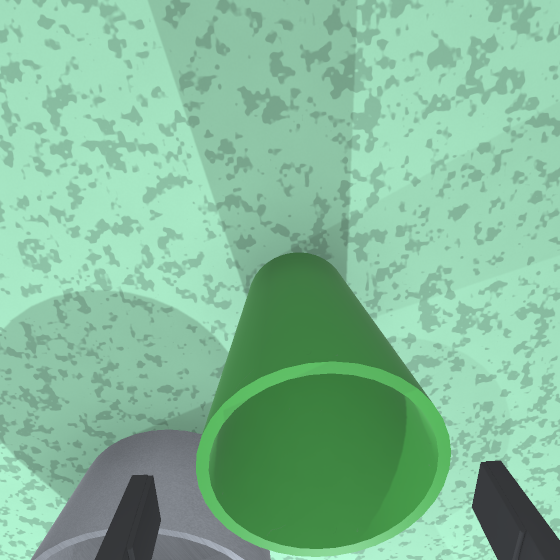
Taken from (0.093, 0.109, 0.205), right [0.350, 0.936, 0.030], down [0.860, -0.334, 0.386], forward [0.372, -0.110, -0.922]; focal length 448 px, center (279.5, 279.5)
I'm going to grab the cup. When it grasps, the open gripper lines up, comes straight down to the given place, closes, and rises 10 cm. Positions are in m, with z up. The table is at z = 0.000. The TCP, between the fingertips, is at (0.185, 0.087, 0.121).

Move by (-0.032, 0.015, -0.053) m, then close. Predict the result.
A finger catches its edge, and pushes it aside.

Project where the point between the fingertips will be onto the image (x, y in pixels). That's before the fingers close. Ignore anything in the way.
(312, 280)

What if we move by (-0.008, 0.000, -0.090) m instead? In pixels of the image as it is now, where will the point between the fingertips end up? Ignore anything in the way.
(289, 307)

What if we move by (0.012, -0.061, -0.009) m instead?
(134, 553)

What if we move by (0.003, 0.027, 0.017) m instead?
(450, 527)
